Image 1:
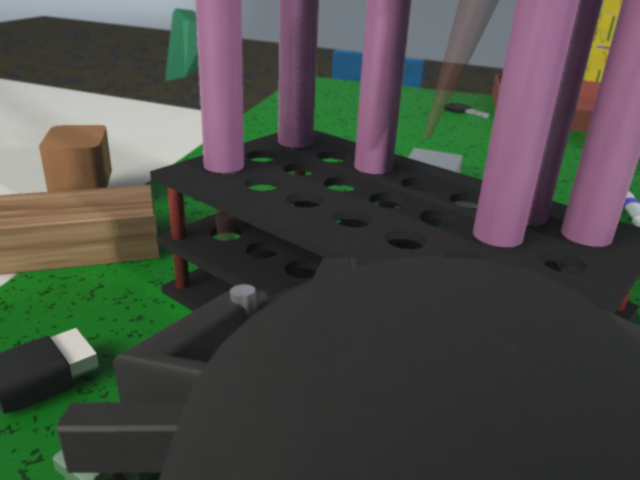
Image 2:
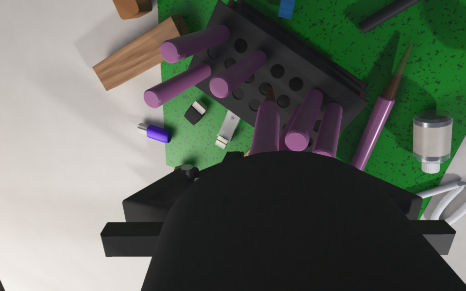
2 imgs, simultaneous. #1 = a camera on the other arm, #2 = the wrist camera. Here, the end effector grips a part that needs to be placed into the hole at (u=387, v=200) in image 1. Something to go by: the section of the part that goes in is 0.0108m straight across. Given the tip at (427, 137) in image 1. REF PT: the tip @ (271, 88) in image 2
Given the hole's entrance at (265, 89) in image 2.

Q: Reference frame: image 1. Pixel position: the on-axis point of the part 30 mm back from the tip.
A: (464, 37)

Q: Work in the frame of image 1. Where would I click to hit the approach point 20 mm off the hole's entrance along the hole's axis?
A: (394, 137)

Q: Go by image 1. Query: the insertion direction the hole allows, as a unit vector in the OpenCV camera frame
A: [-0.05, 0.88, 0.47]

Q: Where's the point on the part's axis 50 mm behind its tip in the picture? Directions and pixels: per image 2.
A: (268, 113)

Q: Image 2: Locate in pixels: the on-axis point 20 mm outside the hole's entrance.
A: (258, 96)

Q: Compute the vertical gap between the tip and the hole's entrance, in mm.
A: 18.9 mm

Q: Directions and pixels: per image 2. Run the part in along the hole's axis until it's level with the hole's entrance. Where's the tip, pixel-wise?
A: (277, 81)

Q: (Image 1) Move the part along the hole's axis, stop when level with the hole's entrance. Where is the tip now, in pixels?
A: (419, 194)

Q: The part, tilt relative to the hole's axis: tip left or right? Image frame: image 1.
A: Left

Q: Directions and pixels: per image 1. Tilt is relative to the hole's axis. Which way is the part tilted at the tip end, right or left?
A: Left

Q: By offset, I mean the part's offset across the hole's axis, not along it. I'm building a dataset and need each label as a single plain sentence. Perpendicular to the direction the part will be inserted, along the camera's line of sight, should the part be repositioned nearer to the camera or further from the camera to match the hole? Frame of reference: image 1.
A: It should be repositioned nearer to the camera.
